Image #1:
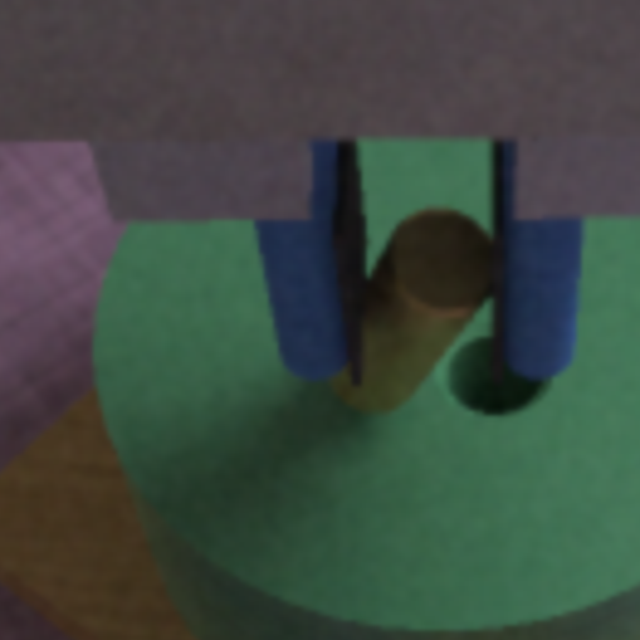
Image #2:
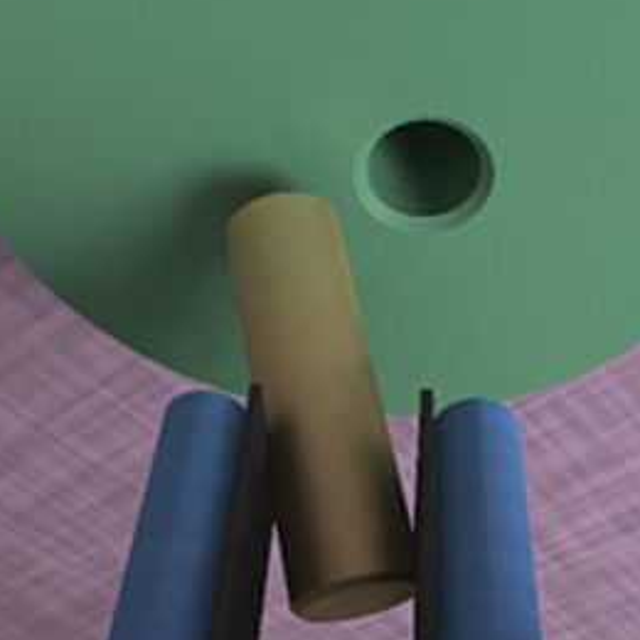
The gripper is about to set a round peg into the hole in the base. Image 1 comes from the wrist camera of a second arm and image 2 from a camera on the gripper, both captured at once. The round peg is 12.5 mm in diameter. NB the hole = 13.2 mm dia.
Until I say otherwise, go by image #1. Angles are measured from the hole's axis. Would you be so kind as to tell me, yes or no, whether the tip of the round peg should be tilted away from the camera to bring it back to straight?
No

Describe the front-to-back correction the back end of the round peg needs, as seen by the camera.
Leaning away from the camera

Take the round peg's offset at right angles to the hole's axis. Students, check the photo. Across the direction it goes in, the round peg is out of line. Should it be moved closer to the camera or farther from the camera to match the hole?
Farther

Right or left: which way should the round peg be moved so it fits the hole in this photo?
right

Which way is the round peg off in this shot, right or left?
It's off to the left.

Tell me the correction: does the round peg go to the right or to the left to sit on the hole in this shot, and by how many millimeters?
To the right, 16.1 millimeters

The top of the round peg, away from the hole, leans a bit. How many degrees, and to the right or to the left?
13° to the right

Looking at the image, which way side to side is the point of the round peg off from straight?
Left

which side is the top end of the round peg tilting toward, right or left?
right
